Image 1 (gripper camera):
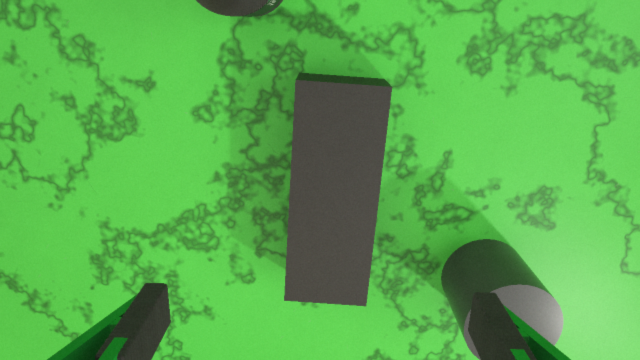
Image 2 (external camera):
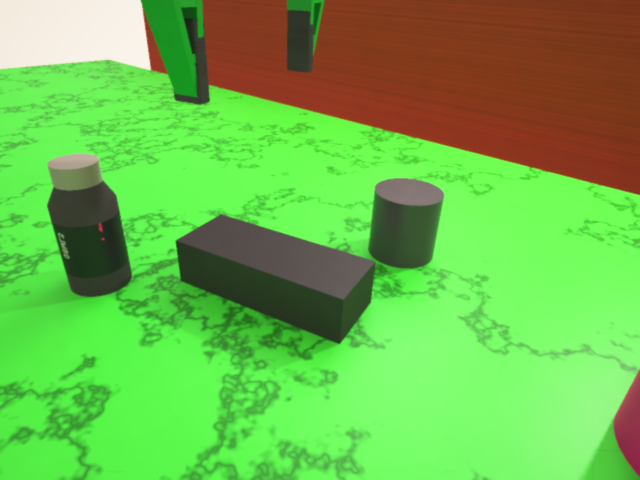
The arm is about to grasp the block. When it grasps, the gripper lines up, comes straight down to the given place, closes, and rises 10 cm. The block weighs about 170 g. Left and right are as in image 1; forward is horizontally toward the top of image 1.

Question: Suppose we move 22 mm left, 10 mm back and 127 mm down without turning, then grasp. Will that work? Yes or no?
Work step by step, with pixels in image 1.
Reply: Open fingertips: [203, 191] and [366, 195]
Their height above the table: 10 mm
Way in: a finger hits the block at [376, 222].
Answer: No
